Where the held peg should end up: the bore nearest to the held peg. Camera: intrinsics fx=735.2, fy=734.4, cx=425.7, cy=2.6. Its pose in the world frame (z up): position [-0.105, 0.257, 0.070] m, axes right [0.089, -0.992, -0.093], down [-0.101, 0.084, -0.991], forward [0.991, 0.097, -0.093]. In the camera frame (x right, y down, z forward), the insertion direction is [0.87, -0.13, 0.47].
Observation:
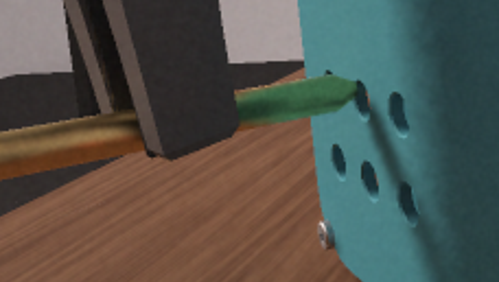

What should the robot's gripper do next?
Move the held peg 2.6 mm toward the bottom of the picture and 0.6 mm to the far side. Then slide it straight in.
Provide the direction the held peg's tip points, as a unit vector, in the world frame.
[0.58, -0.82, -0.01]
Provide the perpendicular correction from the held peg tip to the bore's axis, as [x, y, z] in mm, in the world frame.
[0.0, 0.0, -2.7]
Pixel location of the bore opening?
(361, 100)
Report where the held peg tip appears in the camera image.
(354, 89)
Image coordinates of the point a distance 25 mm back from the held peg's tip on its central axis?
(232, 112)
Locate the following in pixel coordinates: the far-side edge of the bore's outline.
(354, 101)
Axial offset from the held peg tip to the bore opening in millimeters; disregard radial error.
1.3 mm
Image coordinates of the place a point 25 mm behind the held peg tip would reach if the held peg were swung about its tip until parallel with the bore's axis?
(232, 113)
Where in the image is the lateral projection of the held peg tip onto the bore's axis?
(355, 101)
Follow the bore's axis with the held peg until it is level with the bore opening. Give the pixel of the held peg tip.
(360, 87)
